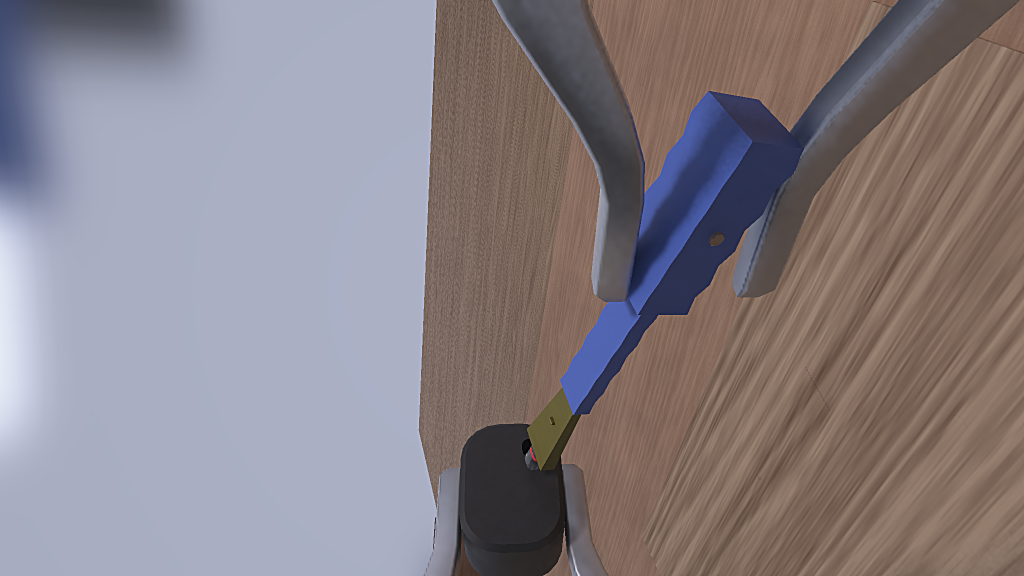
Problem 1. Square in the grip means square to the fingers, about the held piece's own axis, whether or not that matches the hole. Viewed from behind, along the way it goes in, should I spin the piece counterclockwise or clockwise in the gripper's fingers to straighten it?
clockwise
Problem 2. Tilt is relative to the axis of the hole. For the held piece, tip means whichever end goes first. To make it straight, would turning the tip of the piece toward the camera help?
No
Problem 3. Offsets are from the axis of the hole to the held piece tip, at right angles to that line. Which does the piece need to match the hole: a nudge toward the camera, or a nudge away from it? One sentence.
It needs a nudge away from the camera.
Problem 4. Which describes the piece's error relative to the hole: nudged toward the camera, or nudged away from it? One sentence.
It's nudged toward the camera.
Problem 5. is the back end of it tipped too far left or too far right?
right
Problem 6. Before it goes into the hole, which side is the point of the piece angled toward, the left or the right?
It's angled toward the left.
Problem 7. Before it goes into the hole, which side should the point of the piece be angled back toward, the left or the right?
It should be angled back toward the right.
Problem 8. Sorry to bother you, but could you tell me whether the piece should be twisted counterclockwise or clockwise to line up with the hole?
Clockwise
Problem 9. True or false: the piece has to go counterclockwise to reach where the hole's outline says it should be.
False.
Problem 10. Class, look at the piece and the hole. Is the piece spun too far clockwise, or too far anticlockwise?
anticlockwise
